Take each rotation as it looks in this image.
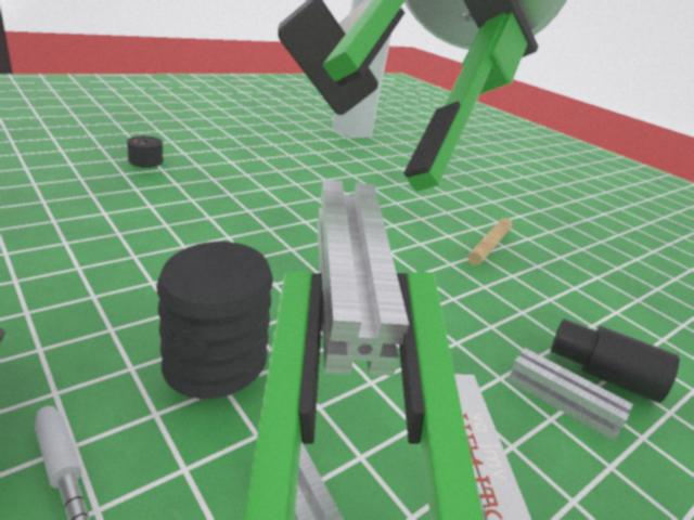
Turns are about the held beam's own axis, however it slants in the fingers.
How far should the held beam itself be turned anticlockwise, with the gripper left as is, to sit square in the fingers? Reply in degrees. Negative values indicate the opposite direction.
+8.7
